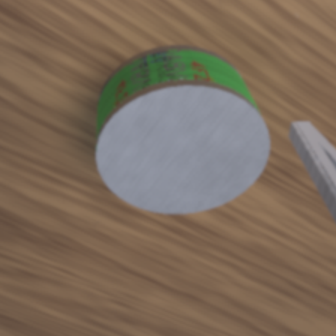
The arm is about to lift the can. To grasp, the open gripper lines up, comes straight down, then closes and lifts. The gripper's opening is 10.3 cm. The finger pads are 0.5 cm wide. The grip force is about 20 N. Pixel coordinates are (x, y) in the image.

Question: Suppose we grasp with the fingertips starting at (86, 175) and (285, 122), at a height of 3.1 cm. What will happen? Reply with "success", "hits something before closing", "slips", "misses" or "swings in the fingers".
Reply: success
